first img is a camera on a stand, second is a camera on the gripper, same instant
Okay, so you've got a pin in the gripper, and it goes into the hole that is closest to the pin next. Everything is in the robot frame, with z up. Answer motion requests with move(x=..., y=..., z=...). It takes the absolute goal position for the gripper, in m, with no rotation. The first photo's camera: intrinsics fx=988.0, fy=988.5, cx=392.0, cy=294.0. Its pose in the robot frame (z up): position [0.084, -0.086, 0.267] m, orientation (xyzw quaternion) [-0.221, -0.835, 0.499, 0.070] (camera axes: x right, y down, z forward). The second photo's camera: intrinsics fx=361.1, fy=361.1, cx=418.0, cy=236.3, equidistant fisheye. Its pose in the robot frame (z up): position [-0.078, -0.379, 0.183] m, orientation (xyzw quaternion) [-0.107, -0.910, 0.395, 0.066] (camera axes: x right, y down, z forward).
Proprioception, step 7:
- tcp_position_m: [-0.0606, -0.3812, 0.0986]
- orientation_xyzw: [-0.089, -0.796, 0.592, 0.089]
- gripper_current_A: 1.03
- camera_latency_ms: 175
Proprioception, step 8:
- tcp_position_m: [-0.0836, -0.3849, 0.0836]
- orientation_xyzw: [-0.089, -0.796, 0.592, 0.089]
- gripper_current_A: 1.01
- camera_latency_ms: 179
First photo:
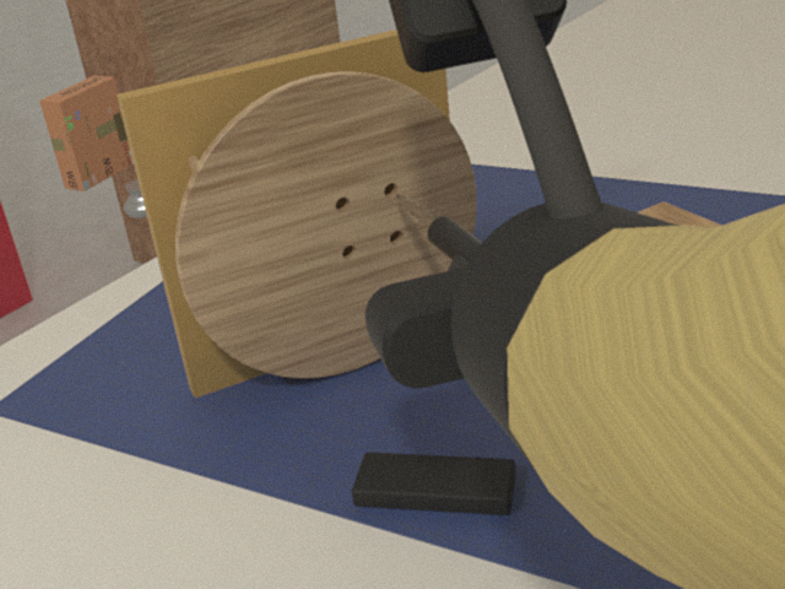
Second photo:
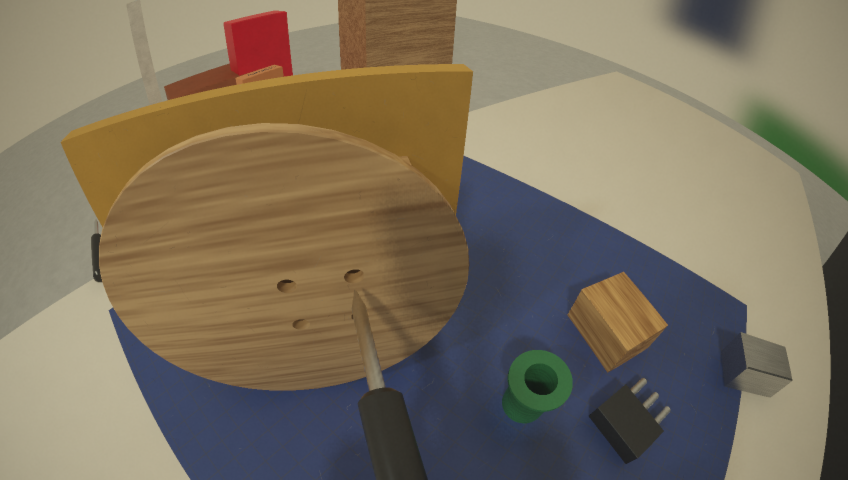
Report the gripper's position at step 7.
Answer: [-0.0606, -0.3812, 0.0986]
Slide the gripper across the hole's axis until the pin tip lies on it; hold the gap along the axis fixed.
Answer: move(x=-0.0841, y=-0.3849, z=0.0836)
